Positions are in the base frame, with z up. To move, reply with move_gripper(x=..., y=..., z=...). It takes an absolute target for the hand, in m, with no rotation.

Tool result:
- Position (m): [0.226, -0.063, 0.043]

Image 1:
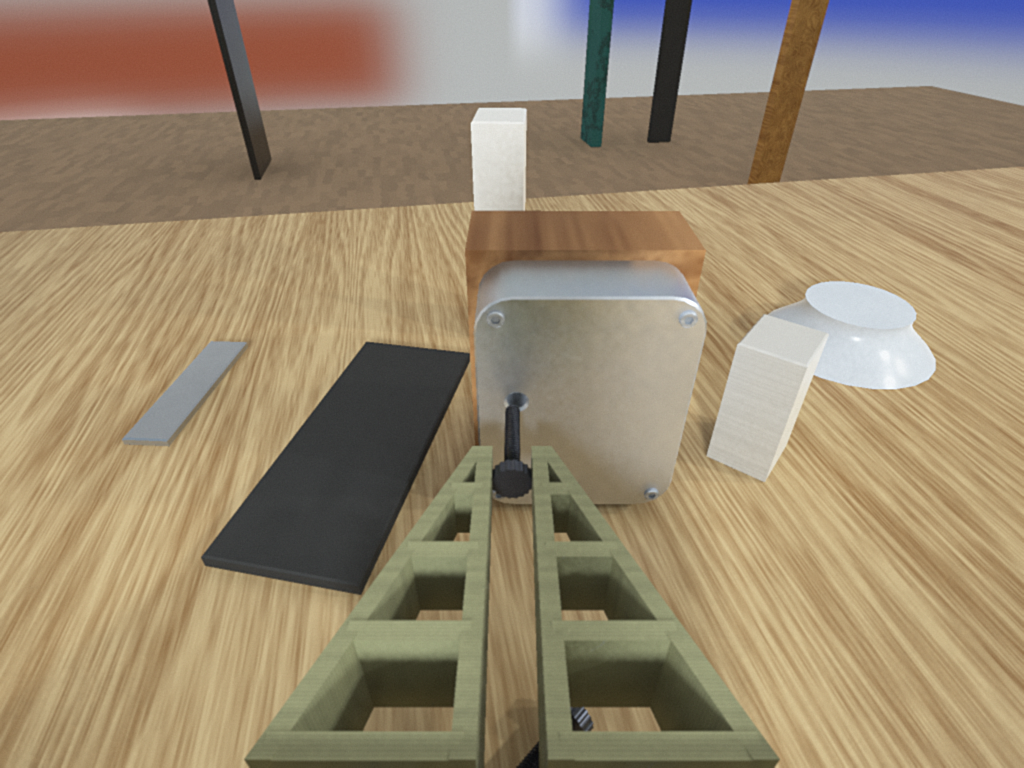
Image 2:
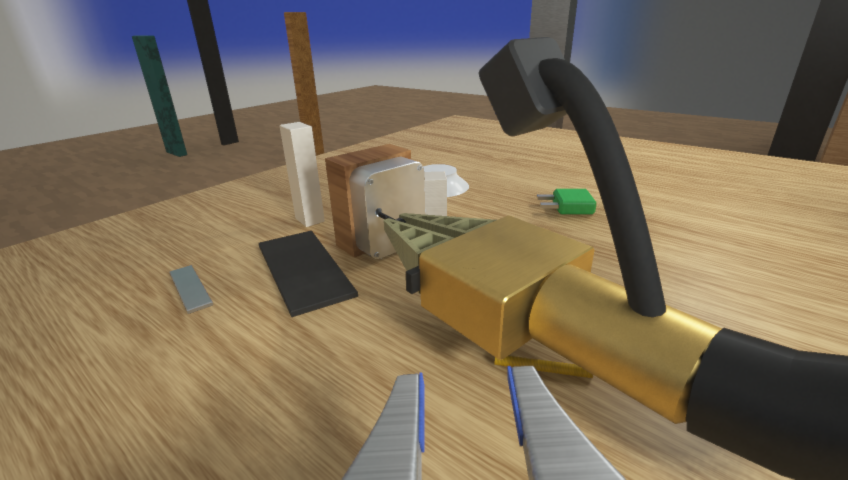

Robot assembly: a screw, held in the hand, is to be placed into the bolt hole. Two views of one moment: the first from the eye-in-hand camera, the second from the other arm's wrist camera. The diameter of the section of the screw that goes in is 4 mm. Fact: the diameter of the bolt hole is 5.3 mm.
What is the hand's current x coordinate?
0.226 m
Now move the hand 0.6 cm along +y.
move_gripper(x=0.226, y=-0.057, z=0.043)
